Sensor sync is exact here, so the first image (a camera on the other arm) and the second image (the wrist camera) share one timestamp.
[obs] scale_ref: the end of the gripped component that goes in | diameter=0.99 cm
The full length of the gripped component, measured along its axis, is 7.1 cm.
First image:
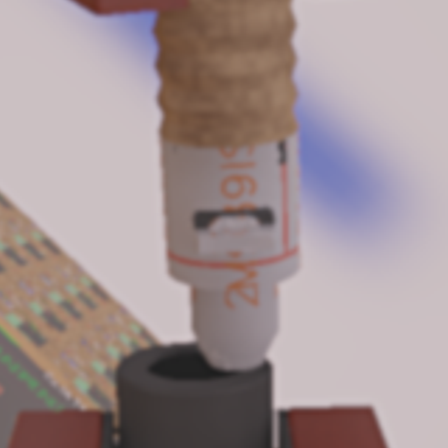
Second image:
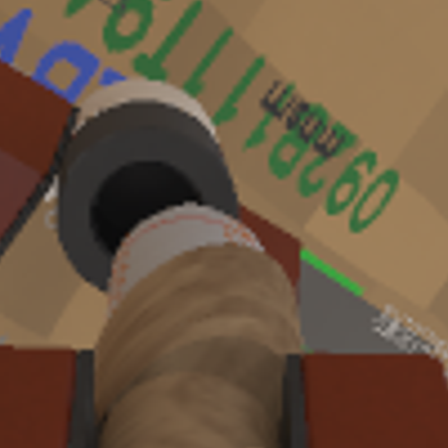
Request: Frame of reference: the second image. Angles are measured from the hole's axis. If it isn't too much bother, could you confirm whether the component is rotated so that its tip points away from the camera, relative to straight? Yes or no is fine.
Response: No
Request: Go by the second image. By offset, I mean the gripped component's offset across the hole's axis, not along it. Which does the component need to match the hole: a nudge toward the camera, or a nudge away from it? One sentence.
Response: It needs a nudge toward the camera.
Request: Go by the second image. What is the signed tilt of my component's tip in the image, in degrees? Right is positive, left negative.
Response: 5°
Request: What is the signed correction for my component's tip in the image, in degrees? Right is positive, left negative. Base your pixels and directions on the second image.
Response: -5°
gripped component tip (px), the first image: (236, 358)
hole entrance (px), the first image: (193, 363)
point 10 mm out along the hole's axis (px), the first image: (191, 277)
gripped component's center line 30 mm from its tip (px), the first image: (226, 92)
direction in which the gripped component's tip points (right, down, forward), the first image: [0.06, 0.96, 0.29]
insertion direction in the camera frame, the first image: [0.03, 0.98, 0.20]
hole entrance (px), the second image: (147, 216)
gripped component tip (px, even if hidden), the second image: (191, 239)
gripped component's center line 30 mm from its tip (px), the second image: (190, 378)
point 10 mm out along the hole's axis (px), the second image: (152, 248)
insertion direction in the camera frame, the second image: [-0.01, -0.20, 0.98]
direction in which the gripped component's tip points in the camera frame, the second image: [0.06, -0.26, 0.96]
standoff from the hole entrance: 0.5 mm
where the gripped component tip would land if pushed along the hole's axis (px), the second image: (191, 238)
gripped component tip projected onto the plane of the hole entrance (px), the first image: (236, 362)
